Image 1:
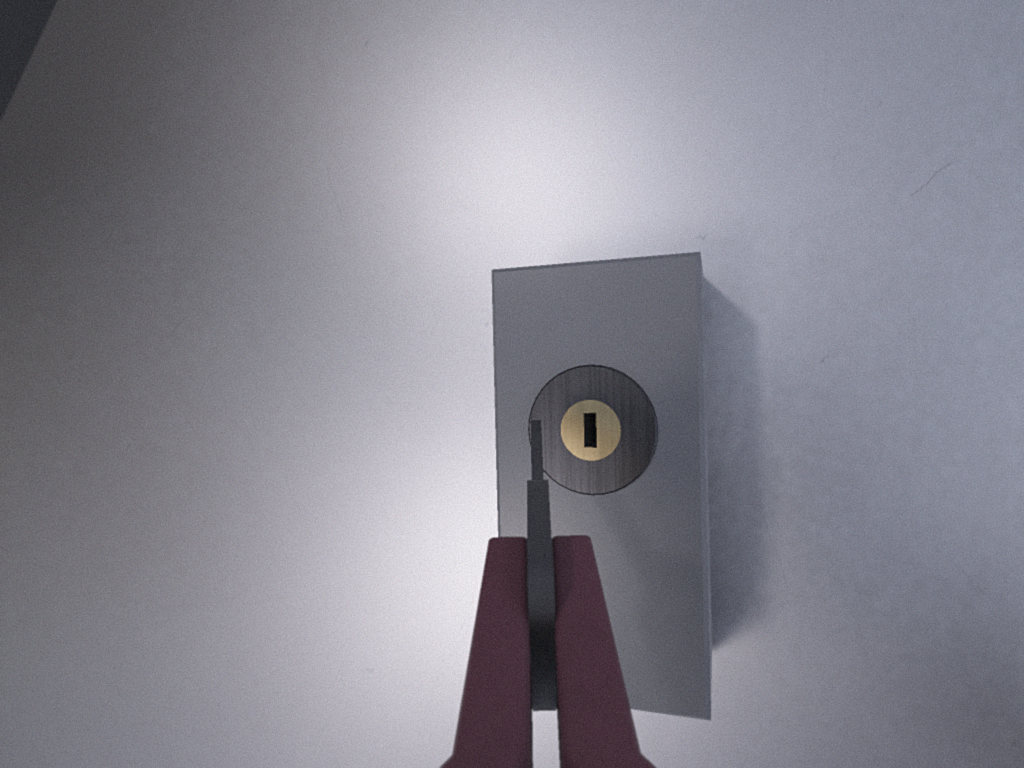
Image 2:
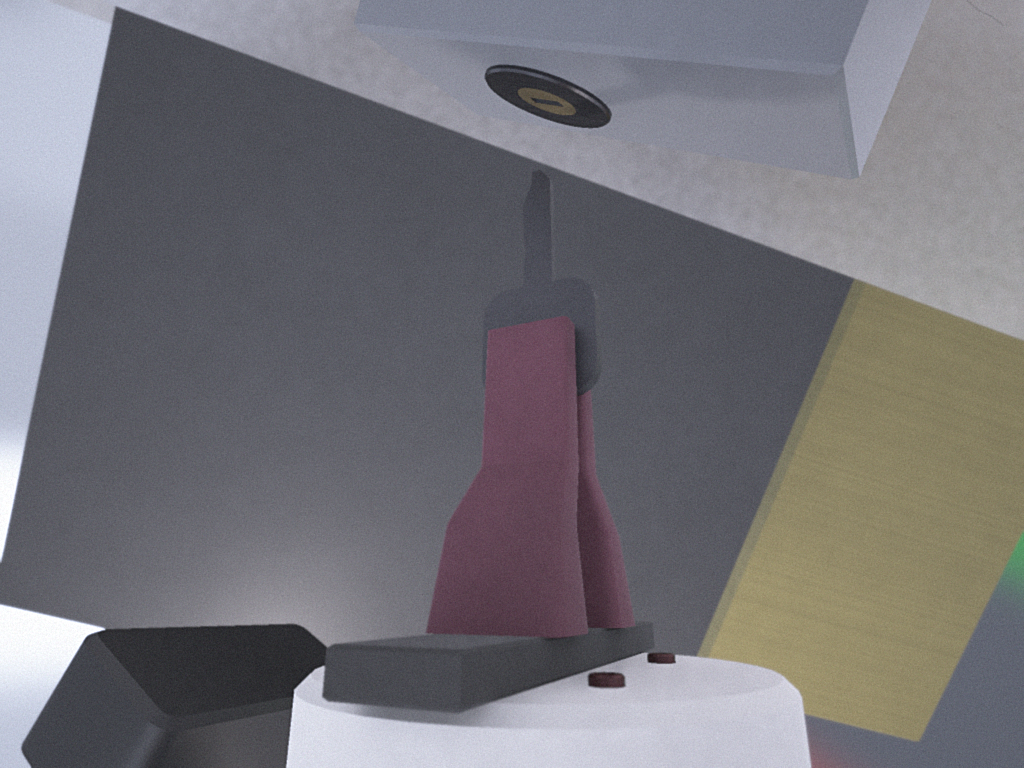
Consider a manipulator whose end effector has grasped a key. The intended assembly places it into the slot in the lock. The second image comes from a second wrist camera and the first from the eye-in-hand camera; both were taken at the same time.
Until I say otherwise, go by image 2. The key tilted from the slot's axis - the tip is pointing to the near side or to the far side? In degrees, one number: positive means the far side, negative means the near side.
30
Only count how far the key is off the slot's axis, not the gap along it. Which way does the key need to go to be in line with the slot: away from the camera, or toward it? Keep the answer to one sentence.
It needs to go toward the camera.
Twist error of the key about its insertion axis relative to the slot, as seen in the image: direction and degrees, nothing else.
clockwise 4°
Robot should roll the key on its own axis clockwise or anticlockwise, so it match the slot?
anticlockwise
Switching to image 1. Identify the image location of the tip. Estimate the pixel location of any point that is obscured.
(535, 424)
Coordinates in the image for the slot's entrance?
(590, 430)
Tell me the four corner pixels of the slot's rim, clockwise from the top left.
(583, 412), (596, 412), (597, 447), (584, 447)
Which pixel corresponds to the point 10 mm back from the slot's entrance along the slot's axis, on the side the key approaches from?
(580, 434)
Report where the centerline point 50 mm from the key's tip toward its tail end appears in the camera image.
(543, 656)
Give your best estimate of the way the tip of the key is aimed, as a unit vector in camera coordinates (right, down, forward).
[0.02, -0.50, 0.87]
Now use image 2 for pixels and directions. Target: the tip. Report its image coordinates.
(537, 173)
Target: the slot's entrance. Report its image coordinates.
(546, 101)
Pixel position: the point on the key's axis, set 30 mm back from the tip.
(539, 296)
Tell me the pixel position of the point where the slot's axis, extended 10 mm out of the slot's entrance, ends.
(531, 151)
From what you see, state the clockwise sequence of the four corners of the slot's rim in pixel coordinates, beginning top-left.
(529, 97), (558, 101), (564, 106), (535, 102)
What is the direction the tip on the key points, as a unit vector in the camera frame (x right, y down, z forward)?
[0.00, -0.95, 0.33]
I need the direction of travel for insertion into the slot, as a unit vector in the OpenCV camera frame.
[0.31, -0.94, -0.16]
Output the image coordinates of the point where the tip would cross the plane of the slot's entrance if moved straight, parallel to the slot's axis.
(556, 116)
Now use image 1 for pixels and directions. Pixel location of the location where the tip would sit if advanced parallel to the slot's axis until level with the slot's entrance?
(552, 419)
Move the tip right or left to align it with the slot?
right
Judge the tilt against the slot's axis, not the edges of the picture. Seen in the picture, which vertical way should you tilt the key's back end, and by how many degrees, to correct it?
Up, 29°
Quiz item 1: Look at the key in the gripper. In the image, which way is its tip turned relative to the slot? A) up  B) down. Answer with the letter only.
A
